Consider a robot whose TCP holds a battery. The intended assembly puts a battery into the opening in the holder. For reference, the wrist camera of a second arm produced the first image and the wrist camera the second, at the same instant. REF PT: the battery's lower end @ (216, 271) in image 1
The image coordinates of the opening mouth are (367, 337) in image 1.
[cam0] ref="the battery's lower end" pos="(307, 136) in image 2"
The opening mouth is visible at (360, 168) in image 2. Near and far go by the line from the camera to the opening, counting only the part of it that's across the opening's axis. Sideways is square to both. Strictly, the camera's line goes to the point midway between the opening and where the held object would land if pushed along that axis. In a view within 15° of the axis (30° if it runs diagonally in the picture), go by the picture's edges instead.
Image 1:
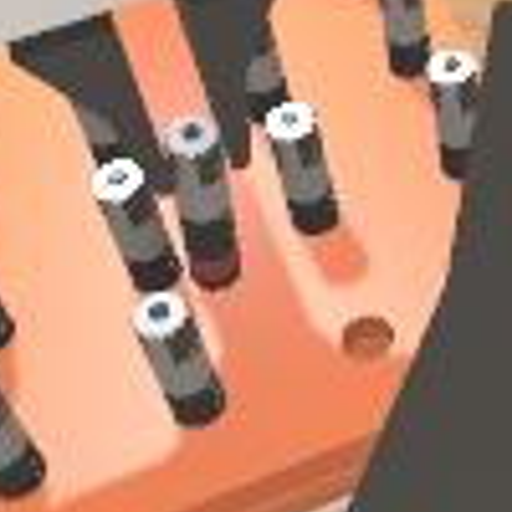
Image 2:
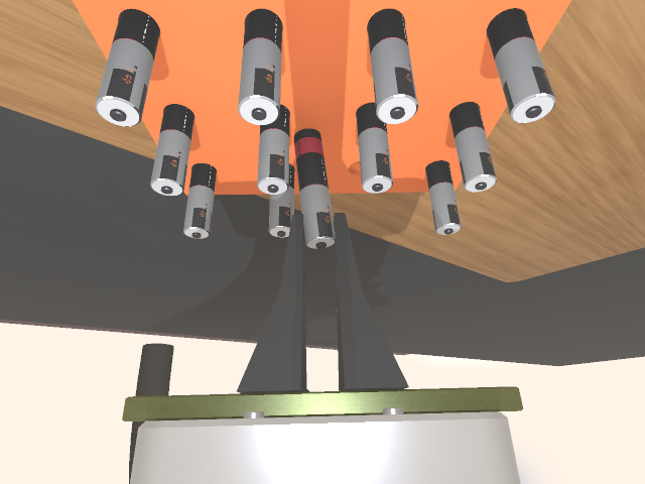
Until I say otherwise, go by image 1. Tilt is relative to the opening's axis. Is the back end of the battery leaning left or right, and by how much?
Right, 6°

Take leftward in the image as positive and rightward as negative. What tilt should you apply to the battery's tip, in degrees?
-6°

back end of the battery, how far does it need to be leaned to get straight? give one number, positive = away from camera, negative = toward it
+3°

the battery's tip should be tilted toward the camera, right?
yes

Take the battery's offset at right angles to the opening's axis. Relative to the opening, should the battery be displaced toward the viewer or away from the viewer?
Toward the viewer

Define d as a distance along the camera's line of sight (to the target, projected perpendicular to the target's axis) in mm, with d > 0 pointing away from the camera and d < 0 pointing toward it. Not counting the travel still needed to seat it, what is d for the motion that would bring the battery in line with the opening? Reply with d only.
-25.6
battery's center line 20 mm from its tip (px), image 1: (205, 213)
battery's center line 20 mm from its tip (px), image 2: (313, 182)
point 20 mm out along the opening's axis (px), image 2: (363, 207)
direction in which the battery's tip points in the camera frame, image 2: [-0.12, -0.93, 0.35]
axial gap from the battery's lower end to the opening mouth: 3.7 mm
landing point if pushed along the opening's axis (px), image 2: (307, 128)
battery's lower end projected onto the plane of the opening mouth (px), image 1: (219, 281)

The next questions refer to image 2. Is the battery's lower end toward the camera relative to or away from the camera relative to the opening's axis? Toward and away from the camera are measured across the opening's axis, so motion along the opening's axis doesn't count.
toward

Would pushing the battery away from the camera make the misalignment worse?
No
